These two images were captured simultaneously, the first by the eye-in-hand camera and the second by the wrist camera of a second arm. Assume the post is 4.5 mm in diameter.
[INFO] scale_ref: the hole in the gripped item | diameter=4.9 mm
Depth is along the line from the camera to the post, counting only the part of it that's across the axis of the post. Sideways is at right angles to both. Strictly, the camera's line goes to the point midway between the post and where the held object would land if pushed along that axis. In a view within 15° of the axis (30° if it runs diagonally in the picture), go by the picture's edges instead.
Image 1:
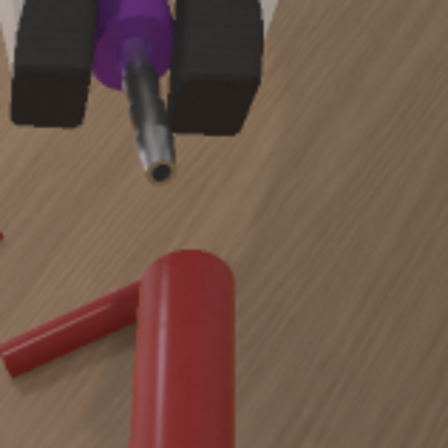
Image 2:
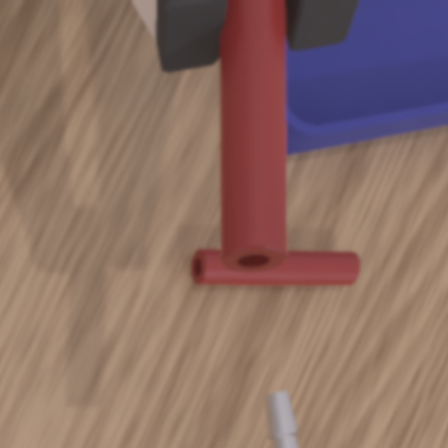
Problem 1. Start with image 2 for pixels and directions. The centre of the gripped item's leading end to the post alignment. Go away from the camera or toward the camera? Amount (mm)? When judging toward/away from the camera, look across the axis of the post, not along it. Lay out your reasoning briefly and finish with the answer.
Image 2: leading end at (253, 261), post at (276, 394)
Image 1: leading end at (186, 285), post at (161, 172)
Let g be the gap along the axis, d the offset away from image 2's camera, and s the offset to the right in image 2
s ≈ 0.0 mm
In image 2 it looks 19.8 mm out along the axis: 0.98 g - 0.18 d = 19.8
In image 1 it looks 11.8 mm out along the axis: 0.58 g + 0.72 d - 0.38 s = 11.8
Solving: g = 20.2 mm, d = 0.1 mm
Answer: Toward, 0.1 mm

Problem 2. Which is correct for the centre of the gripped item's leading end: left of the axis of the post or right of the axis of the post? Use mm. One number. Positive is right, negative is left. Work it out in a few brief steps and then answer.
Leading end at (253, 261), post at (276, 394)
Gap along the axis ≈ 20.2 mm
Pushed straight on, it lands at (276, 394)
Its miss has a component of 0.1 px left
Scale that way ≈ 7.03 px/mm
Offset = 0.1 / 7.03 = 0.0 mm
Answer: 0.0

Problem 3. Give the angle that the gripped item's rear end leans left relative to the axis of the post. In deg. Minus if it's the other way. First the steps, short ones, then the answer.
Leading end at (253, 261)
30 mm back along its center line: (252, 64)
If it were straight, that would be at (220, 66)
The difference has a component of 32.2 px right
At about 6.95 px/mm, that's 32.2 / 6.95 = 4.6 mm
Its rear end leans asin(4.6 / 30) = 9° that way, so its leading end points left
Answer: -9

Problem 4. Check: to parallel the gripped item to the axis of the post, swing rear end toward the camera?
Yes
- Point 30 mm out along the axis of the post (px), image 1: (201, 346)
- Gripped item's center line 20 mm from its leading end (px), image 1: (182, 419)
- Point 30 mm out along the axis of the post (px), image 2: (242, 196)
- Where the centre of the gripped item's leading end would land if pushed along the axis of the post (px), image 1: (161, 173)
